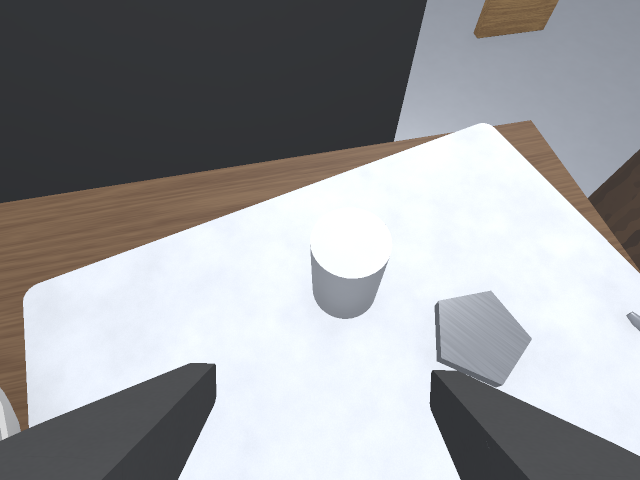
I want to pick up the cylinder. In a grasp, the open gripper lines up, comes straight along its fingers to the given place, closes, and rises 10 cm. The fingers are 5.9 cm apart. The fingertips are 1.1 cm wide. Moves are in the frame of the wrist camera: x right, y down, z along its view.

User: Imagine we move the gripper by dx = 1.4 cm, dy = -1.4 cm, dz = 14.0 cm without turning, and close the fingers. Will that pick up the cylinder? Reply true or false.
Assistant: false
